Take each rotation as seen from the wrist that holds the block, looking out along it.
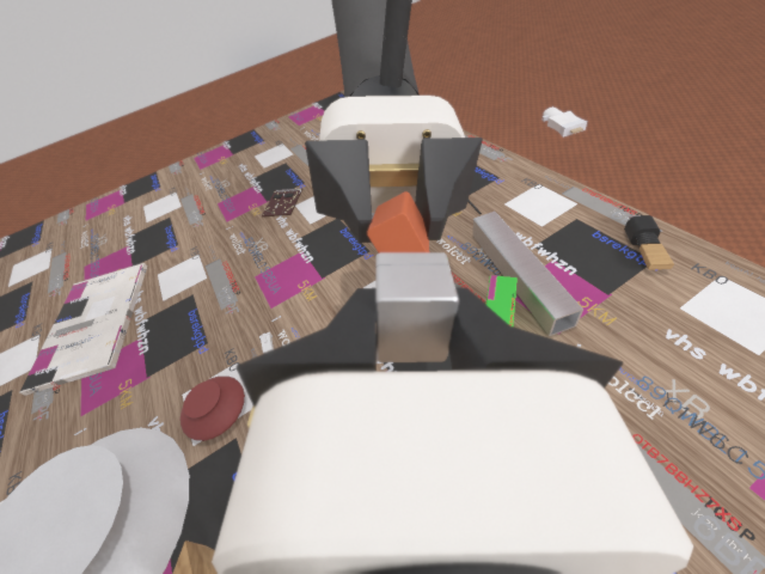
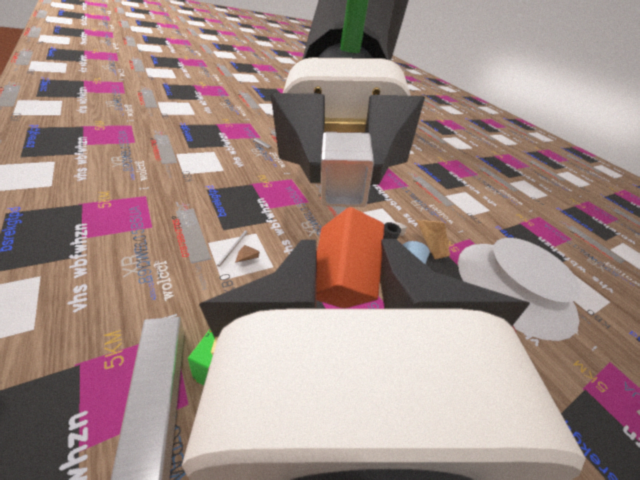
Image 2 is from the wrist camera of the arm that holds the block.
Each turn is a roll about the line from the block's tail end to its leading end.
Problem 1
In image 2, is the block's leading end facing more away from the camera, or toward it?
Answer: Away
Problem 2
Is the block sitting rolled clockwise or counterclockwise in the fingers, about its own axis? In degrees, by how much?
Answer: Clockwise, 29°
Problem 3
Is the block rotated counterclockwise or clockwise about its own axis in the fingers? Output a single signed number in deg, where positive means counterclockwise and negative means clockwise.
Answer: -29
